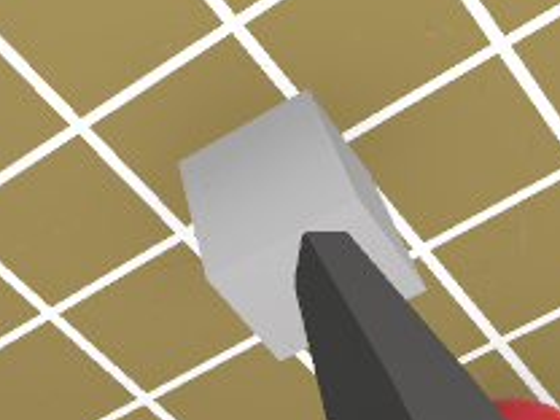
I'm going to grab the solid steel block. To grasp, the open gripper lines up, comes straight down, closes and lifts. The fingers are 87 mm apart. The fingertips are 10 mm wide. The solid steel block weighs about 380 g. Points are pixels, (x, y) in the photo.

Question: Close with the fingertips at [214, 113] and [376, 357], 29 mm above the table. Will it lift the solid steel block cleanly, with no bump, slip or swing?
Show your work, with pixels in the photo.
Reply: Way in: clear.
The fingers overlap it by 13 mm from their tips.
Width at the pads: 33 mm
Once gripped, the pads press on it head-on.
Weight: about 380 g
Center of mass: [293, 221], 1 mm horizontally from the middle of where it's gripped
The pads can hold that.
Answer: Yes.
